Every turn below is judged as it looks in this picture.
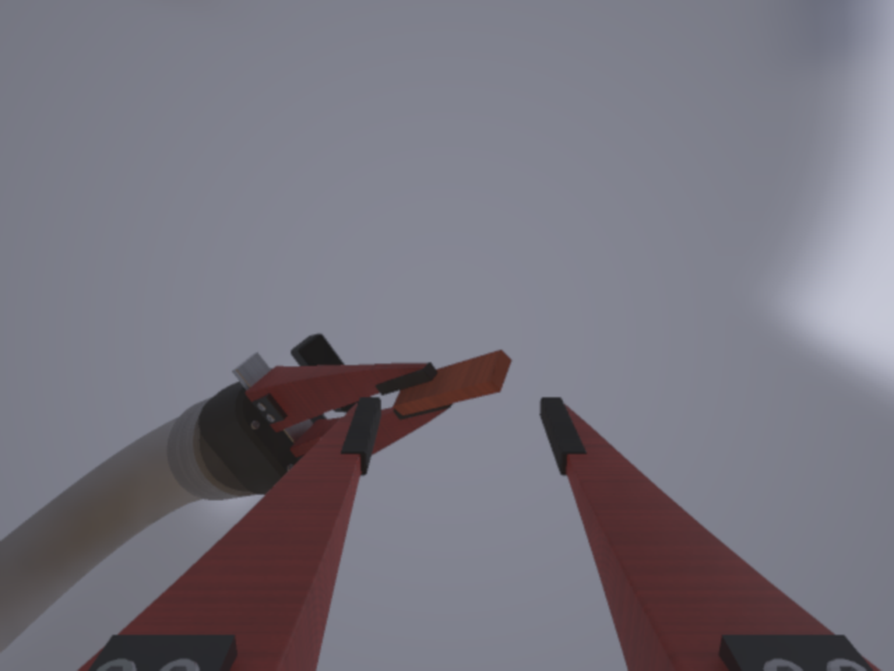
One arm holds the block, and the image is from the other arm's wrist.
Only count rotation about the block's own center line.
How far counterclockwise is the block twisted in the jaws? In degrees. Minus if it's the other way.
15
